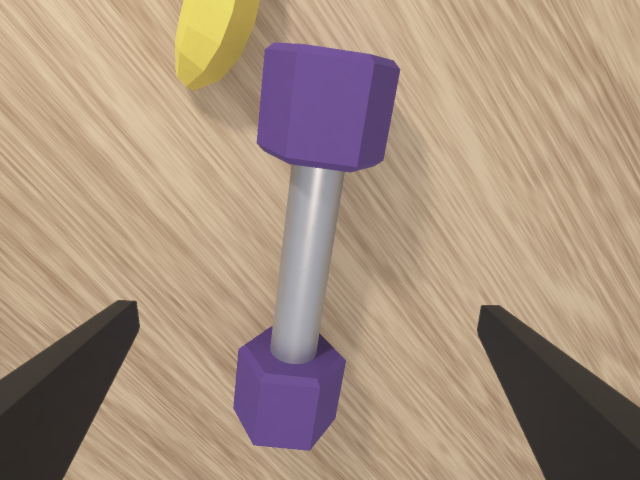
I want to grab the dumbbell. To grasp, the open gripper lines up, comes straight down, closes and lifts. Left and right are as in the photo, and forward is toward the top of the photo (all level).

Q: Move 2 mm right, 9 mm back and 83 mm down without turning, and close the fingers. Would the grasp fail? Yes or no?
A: Yes

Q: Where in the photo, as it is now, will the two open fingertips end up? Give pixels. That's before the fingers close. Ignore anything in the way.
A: (211, 240) and (418, 243)

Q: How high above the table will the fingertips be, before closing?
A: 30 mm

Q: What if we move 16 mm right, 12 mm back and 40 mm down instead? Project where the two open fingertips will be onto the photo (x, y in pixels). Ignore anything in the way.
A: (224, 286) and (479, 290)

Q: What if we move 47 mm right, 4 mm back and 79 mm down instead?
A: (309, 231) and (521, 234)
